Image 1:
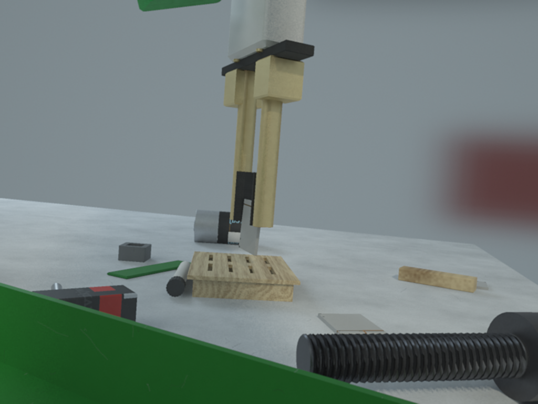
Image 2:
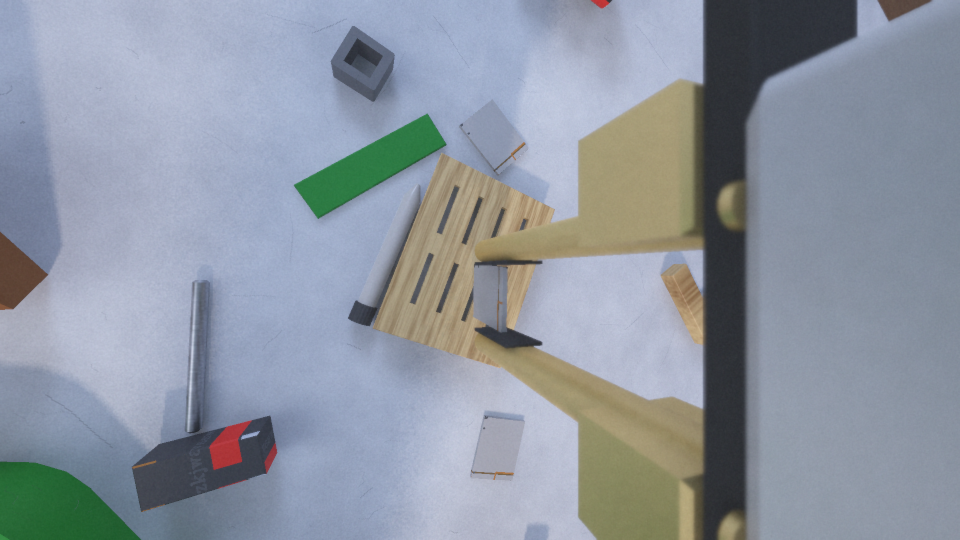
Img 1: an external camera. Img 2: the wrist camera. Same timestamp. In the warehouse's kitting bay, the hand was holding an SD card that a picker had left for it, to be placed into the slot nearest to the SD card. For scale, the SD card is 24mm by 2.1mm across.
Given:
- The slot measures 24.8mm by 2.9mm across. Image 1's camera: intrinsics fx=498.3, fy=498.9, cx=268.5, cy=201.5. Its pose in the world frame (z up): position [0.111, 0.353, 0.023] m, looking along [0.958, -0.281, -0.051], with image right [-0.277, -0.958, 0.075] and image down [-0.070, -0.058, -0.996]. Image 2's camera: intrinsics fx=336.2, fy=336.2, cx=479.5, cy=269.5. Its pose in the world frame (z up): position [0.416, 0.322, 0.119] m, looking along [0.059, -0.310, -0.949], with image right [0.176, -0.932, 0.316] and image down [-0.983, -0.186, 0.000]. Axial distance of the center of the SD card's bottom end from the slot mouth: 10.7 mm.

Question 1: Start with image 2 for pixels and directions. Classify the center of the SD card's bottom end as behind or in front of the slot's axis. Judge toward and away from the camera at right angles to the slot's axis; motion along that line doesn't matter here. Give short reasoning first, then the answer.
Image 2: leading end at (475, 290), slot at (472, 297)
Image 1: leading end at (247, 251), slot at (251, 269)
Let g be the gap along the axis, d the offset away from image 2's camera, and s the offset downward in image 2
s ≈ -3.4 mm
In image 2 it looks 0.7 mm out along the axis: 0.3 g + 0.95 d + 0.03 s = 0.7
In image 1 it looks 11.0 mm out along the axis: 0.98 g + 0.04 d - 0.18 s = 11.0
Solving: g = 10.7 mm, d = -2.5 mm
Answer: in front
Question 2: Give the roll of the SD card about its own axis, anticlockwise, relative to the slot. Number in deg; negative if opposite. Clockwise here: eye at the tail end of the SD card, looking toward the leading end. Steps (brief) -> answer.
Across its leading end, its midline runs from (475, 316) to (476, 263)
Matched to the slot, that would run from (466, 315) to (484, 265)
So it's rolled about 21° anticlockwise
Answer: 21
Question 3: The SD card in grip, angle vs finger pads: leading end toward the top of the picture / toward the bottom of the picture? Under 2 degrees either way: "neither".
up
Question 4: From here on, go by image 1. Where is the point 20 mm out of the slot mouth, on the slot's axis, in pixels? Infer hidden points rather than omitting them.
(253, 237)
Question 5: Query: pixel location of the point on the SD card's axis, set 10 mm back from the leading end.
(249, 235)
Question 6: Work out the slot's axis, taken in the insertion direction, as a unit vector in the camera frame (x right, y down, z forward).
[-0.08, 1.00, 0.05]
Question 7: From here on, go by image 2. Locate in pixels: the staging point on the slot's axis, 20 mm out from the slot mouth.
(486, 300)
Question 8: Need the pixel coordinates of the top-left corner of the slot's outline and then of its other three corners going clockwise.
(478, 272), (483, 274), (466, 322), (460, 320)
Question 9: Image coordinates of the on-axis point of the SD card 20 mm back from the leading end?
(492, 295)
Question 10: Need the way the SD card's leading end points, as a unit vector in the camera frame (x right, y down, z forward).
[-0.34, -0.05, 0.94]
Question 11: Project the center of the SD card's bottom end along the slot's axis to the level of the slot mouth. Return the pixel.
(468, 289)
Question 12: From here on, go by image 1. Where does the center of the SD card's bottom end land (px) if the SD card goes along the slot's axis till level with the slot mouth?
(246, 268)
